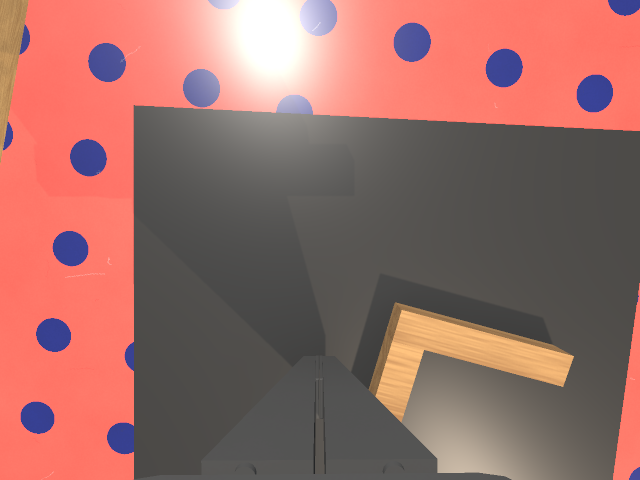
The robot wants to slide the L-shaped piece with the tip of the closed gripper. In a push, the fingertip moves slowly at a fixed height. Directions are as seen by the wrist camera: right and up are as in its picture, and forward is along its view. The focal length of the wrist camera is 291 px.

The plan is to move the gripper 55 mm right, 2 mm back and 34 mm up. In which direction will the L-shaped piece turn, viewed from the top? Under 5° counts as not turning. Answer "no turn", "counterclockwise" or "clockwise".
clockwise
